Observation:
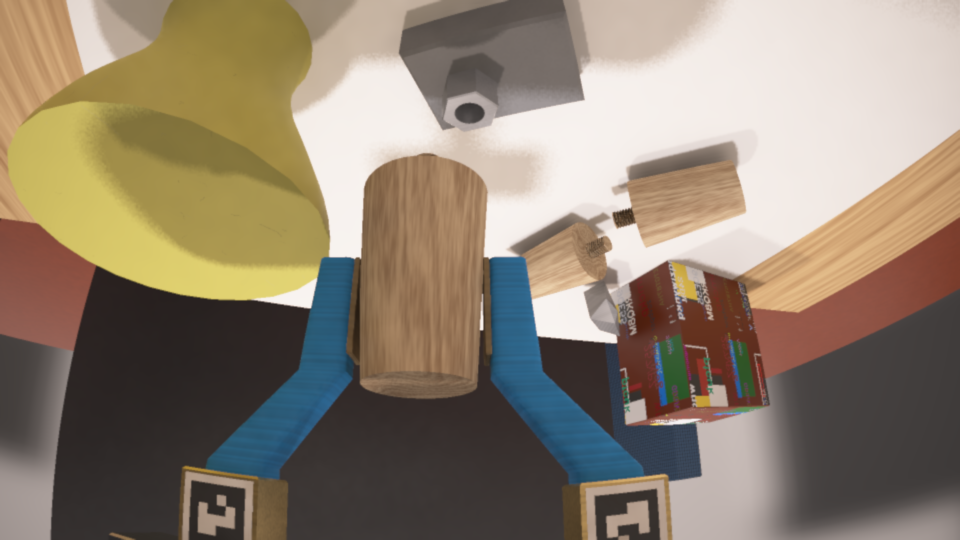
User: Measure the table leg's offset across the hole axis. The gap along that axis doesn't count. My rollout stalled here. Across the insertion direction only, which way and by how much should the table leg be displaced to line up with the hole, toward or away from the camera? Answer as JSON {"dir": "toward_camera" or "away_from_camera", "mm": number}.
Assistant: {"dir": "away_from_camera", "mm": 4}

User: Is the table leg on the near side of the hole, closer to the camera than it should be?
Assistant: Yes

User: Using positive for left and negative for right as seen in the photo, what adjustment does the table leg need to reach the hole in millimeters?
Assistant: -11 mm
